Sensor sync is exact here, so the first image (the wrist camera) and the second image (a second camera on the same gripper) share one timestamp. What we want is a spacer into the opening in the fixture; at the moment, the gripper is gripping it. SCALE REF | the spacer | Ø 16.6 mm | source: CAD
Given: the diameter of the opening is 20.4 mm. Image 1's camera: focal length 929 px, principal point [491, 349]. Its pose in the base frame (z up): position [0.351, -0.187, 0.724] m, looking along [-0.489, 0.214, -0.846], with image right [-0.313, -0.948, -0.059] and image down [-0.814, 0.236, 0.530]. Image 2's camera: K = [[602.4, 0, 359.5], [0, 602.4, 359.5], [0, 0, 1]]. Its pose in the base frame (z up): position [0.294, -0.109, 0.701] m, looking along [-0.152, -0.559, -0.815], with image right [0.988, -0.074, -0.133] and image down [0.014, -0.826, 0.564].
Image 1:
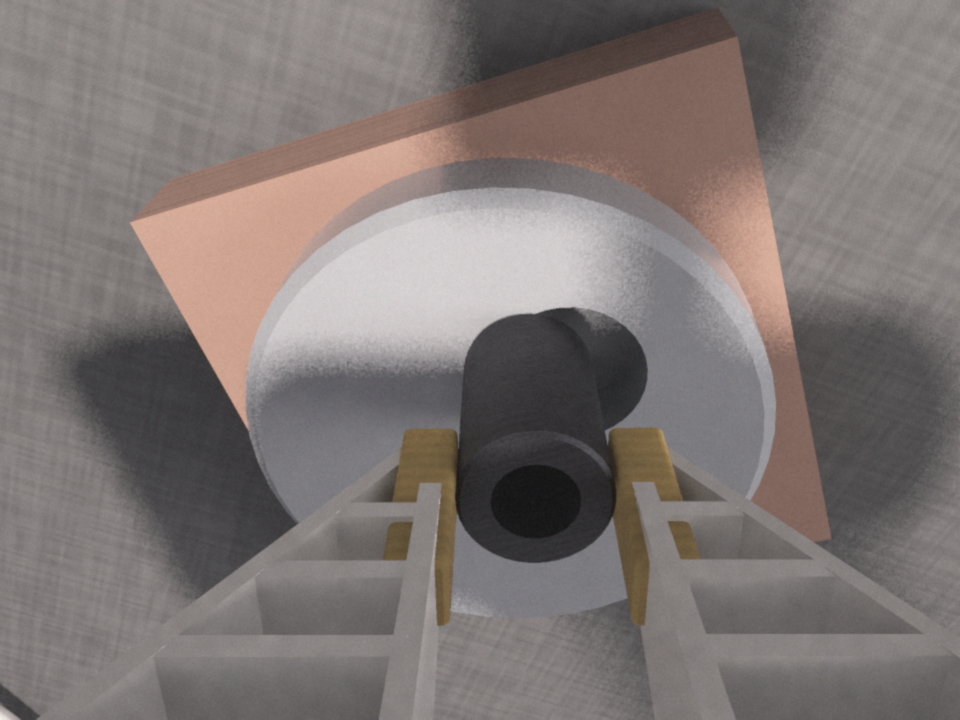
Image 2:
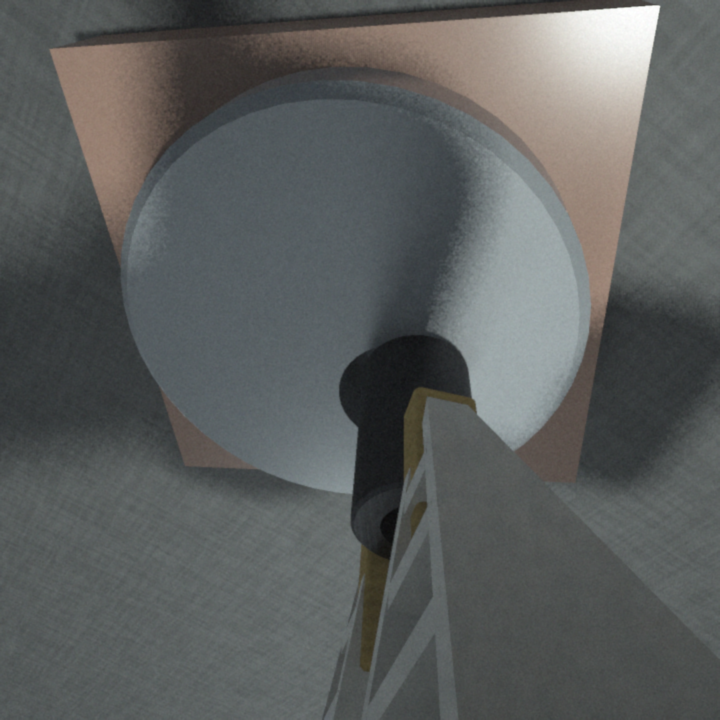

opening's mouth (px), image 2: [400, 396]
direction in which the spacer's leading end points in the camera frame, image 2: [0.06, -0.63, 0.78]
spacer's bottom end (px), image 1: [527, 372]
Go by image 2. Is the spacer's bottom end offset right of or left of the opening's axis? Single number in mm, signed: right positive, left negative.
2
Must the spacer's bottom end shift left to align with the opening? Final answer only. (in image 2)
yes
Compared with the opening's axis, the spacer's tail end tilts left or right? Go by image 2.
right
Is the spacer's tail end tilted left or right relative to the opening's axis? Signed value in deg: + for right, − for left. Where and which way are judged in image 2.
4
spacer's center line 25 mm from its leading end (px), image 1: [534, 485]
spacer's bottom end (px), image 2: [415, 377]
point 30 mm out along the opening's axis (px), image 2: [381, 546]
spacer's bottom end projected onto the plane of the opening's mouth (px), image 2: [415, 373]
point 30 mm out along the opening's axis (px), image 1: [571, 537]
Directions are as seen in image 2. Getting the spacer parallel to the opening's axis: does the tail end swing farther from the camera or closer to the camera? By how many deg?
closer, 4 degrees
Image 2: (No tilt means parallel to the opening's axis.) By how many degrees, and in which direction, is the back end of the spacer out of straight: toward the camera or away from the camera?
4°, away from the camera
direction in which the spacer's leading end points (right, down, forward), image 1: [0.01, -0.45, 0.89]
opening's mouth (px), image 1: [568, 375]
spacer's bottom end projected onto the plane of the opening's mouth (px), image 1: [528, 367]
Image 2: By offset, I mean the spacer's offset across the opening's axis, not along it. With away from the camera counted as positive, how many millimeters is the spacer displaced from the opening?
-5 mm
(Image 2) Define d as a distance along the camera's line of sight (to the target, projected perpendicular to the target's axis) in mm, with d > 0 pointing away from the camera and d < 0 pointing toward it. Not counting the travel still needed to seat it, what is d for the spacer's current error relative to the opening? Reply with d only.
-5
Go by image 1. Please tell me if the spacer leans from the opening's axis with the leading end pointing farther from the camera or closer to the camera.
farther
